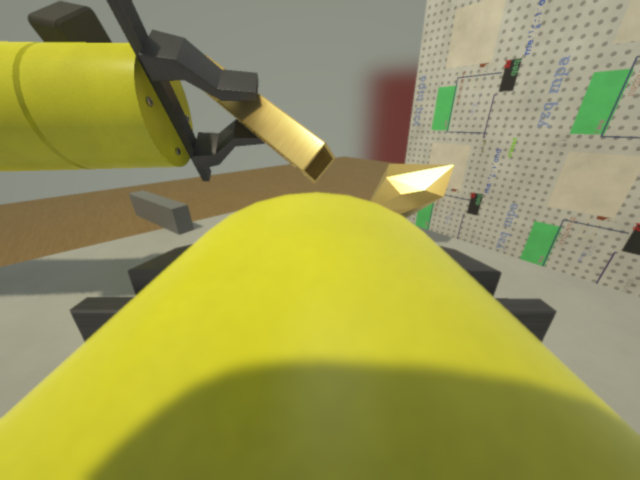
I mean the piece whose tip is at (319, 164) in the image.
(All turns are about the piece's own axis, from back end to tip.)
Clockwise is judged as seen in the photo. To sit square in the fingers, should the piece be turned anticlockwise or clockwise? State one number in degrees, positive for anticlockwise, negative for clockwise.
-30

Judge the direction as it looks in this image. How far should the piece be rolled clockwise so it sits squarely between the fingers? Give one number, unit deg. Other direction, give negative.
30
